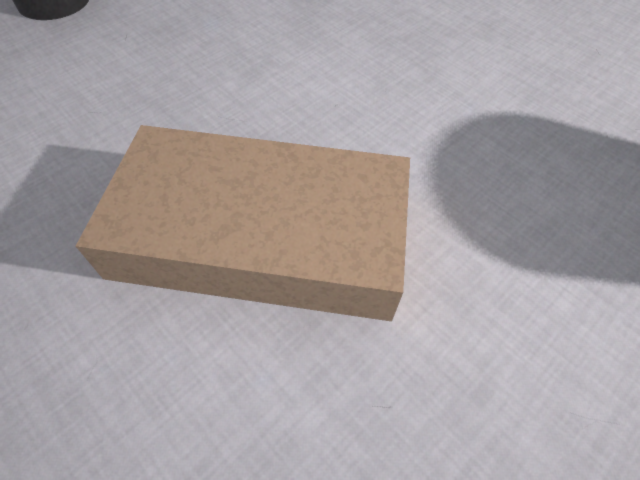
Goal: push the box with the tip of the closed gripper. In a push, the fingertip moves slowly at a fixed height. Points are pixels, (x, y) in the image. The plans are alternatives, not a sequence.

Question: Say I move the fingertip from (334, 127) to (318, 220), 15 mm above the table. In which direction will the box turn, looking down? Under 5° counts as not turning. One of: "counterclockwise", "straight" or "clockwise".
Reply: clockwise

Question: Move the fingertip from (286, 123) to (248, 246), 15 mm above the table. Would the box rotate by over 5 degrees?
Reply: No.

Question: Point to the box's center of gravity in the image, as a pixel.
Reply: (259, 217)

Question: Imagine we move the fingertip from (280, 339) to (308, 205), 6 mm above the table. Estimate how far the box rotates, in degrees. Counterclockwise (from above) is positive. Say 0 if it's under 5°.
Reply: 37

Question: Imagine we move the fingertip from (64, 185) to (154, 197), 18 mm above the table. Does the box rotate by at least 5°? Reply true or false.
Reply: false

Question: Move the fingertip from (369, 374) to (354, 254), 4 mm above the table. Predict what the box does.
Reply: It slides, and turns counterclockwise by about 20° (seen from above).

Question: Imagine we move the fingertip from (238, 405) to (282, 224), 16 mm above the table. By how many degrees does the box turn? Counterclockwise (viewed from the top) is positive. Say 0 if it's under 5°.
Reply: 15

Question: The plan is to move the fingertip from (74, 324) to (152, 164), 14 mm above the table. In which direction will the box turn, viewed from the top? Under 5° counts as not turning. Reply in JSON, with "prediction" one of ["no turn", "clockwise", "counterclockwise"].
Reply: {"prediction": "clockwise"}

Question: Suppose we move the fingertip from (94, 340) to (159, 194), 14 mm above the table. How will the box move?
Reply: It slides, and turns clockwise by about 30° (seen from above).

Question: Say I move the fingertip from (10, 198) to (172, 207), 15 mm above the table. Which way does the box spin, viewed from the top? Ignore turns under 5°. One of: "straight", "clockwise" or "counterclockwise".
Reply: straight

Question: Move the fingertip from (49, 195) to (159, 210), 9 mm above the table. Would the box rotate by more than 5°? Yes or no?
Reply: No

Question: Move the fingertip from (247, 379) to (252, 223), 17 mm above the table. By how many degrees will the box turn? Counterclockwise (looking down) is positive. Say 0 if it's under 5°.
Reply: 0

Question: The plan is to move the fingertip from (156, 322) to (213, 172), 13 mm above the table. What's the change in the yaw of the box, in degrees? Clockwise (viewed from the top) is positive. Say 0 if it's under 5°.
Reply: 42

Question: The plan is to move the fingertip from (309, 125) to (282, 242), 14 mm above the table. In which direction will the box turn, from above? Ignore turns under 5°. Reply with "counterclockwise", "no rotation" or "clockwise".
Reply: clockwise
